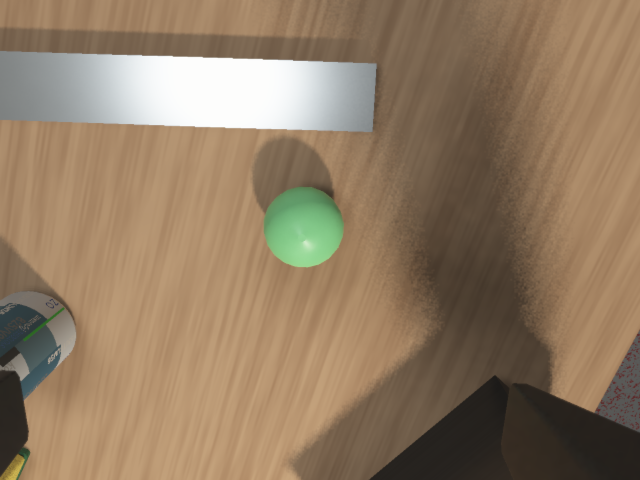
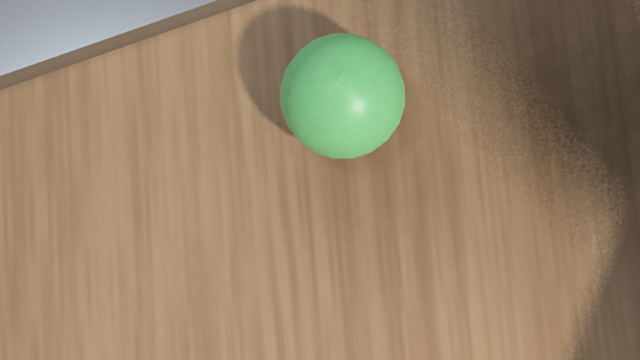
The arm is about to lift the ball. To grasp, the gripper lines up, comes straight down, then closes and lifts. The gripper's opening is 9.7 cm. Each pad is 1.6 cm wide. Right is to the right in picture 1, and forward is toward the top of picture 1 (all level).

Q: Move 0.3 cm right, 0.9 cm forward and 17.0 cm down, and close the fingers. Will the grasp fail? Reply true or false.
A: true

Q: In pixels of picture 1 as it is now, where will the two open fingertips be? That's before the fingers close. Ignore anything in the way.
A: (215, 197) and (397, 202)
